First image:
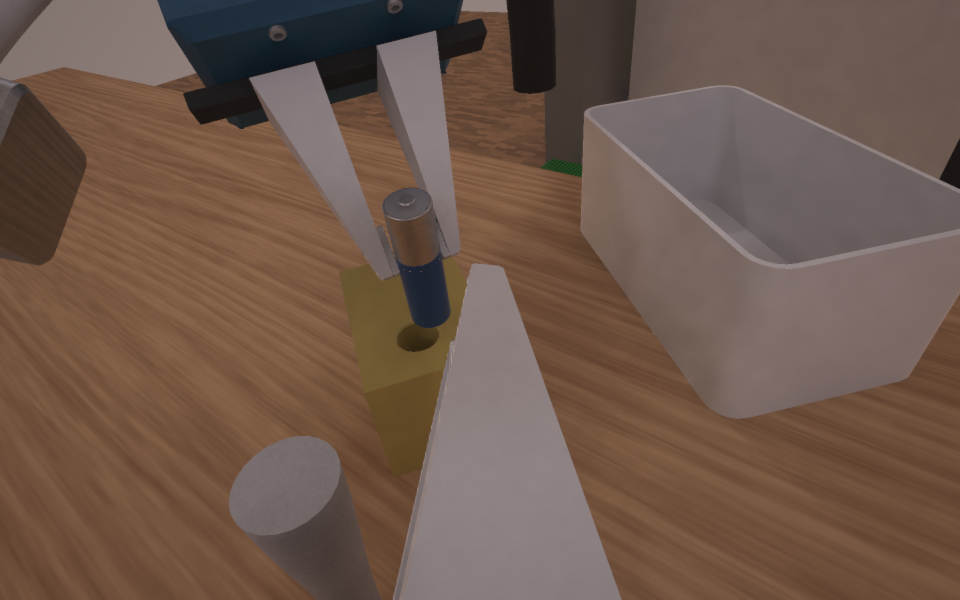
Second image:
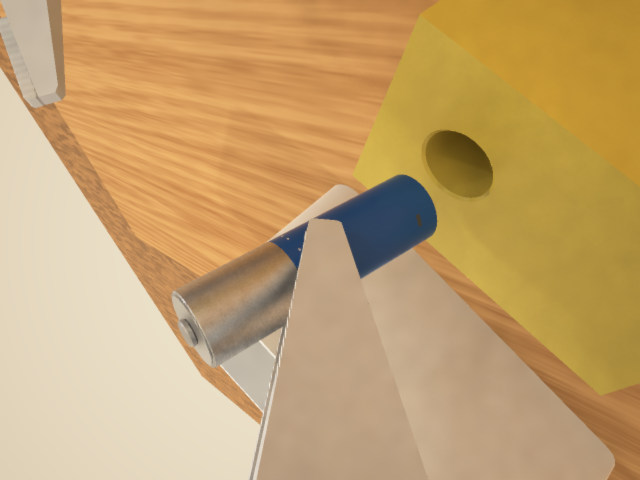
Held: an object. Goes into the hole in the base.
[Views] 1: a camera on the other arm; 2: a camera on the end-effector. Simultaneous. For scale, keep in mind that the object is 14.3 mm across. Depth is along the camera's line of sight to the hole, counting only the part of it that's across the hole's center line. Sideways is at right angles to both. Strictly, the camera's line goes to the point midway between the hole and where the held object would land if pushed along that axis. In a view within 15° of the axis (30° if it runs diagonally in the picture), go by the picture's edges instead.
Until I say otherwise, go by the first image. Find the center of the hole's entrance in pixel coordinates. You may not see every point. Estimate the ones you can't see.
[417, 335]
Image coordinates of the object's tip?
[430, 312]
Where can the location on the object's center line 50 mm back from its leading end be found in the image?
[406, 202]
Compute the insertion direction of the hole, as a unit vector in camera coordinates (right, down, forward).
[0.10, 0.78, 0.62]
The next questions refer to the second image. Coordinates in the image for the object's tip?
[412, 206]
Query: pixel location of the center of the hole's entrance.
[456, 166]
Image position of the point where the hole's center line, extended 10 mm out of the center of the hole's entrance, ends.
[426, 194]
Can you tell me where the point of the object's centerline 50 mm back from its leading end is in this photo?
[191, 330]
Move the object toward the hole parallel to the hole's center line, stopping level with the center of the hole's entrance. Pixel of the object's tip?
[440, 180]
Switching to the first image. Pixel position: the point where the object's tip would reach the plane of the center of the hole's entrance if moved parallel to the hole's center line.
[435, 332]
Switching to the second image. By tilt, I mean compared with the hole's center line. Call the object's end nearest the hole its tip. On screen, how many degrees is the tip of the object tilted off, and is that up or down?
11.4°, down
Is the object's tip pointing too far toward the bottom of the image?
Yes
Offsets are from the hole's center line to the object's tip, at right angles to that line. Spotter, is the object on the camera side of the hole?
No
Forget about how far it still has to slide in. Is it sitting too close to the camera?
No
